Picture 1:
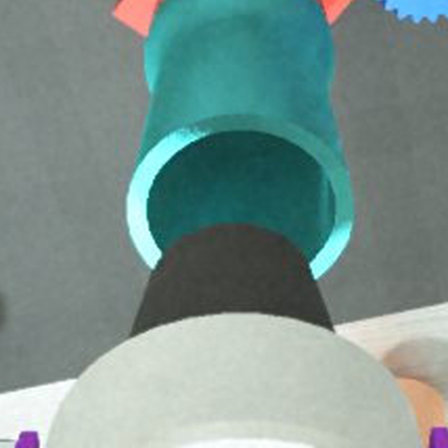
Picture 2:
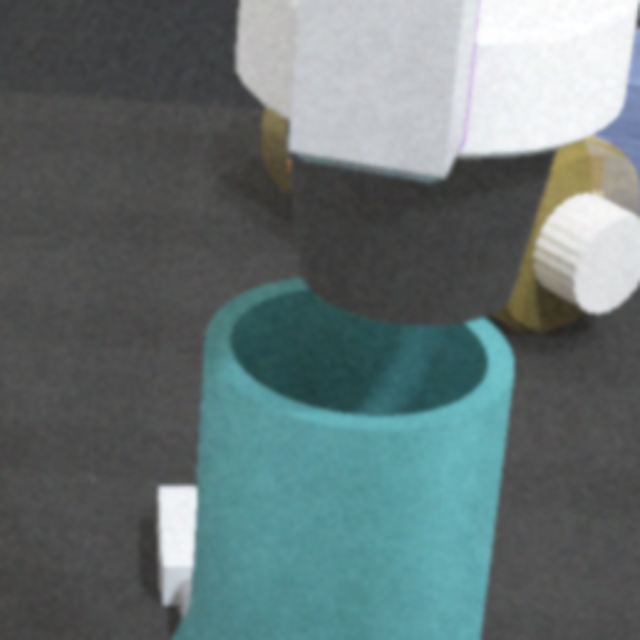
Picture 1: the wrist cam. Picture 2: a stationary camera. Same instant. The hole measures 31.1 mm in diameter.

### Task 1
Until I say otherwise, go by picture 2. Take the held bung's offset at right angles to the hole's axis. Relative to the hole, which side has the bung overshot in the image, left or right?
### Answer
Right
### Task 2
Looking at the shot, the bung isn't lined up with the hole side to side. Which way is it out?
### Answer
Right
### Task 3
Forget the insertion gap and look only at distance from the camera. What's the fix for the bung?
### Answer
Move it away from the camera.
